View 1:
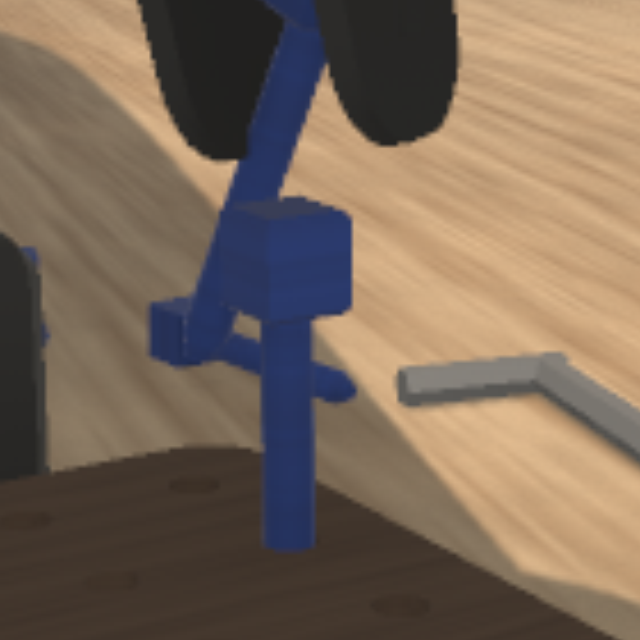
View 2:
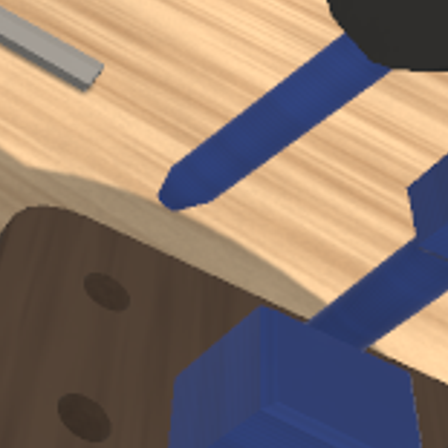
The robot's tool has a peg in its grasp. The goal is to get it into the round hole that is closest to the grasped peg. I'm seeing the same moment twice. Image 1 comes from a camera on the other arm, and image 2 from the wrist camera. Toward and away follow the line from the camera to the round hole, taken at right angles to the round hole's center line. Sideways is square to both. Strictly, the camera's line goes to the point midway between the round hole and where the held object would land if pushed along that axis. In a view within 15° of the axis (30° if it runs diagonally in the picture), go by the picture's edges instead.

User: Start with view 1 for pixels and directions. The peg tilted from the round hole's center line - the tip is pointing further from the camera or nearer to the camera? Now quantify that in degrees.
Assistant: 7° further

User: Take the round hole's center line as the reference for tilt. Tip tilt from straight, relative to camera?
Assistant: 7° away from the camera.
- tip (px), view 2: (166, 202)
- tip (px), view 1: (196, 358)

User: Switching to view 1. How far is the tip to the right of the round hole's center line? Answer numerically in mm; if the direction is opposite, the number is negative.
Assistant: 0.5

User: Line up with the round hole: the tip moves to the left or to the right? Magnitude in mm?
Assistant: 0.5 mm left

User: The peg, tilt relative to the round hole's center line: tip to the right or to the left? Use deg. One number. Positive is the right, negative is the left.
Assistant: -19

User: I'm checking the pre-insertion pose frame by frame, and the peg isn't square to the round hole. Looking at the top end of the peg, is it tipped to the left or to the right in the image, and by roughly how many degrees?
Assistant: To the right, about 19°
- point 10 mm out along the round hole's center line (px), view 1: (191, 371)
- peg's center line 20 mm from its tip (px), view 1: (271, 141)
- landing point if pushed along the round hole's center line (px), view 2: (97, 278)
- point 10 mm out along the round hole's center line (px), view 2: (172, 221)

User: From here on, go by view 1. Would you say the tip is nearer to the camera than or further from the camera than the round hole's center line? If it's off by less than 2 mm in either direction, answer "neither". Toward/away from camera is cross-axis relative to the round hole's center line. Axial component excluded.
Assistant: neither

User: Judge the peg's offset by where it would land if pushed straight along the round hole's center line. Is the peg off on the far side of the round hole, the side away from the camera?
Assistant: Yes
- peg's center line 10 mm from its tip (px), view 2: (274, 121)
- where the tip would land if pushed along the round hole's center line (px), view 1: (199, 479)
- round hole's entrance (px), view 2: (106, 291)
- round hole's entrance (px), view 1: (194, 485)

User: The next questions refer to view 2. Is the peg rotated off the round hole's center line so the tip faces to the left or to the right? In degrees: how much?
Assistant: 10° left

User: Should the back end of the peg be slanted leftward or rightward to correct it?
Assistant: It should be slanted leftward.
